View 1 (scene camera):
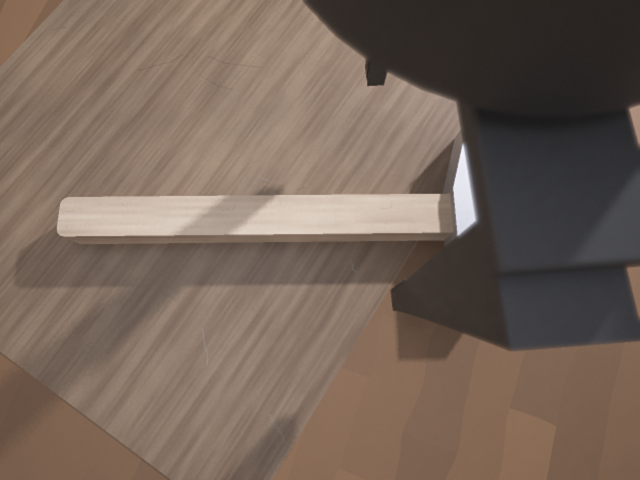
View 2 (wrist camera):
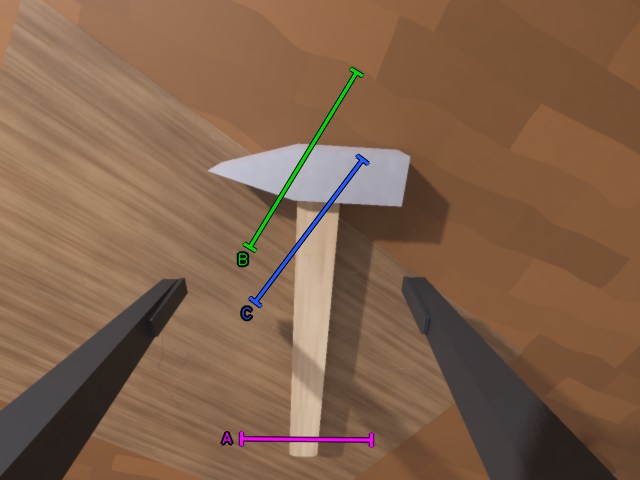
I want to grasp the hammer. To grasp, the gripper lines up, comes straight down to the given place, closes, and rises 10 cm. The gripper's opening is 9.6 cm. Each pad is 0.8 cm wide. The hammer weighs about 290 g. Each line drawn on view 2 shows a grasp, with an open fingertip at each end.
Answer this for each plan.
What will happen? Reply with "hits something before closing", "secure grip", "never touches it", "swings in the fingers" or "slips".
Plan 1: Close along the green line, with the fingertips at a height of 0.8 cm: secure grip
